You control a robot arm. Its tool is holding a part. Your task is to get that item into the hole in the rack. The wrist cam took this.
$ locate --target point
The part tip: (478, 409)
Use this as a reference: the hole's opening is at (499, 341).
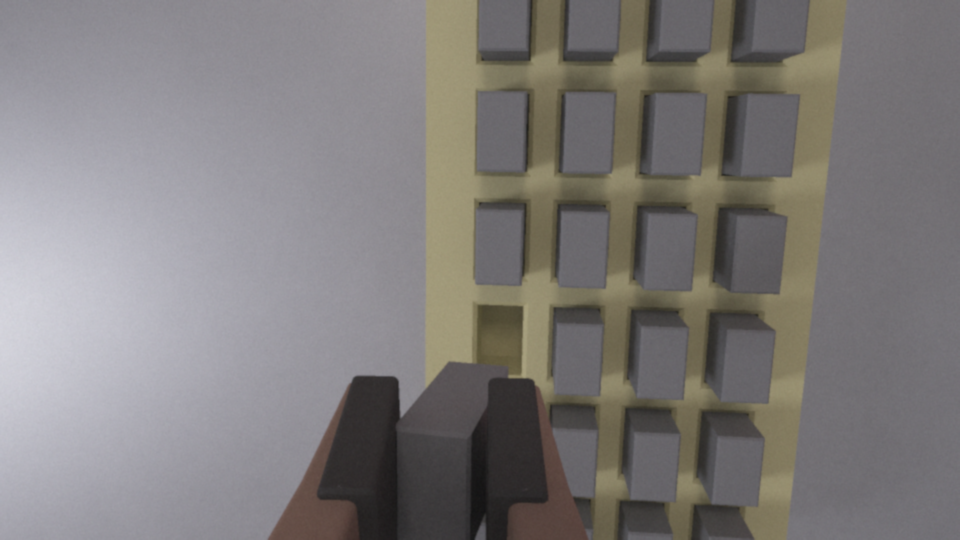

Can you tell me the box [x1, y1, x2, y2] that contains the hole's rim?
[476, 305, 523, 376]
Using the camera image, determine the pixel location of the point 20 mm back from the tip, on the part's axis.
(450, 458)
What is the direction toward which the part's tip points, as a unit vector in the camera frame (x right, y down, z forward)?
[0.21, -0.18, 0.96]
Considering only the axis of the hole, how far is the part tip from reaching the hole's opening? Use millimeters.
52 mm
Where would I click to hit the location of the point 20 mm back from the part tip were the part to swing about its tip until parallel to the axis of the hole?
(467, 460)
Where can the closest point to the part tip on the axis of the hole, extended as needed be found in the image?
(485, 422)
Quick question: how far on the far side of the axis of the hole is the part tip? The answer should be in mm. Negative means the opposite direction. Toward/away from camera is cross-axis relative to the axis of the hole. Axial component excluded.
-2
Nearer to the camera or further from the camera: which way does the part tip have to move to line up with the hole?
further
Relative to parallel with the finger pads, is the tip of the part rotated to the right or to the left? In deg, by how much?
right, 12°
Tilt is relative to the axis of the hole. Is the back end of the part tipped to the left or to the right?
left
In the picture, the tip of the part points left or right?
right
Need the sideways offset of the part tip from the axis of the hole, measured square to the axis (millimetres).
3 mm
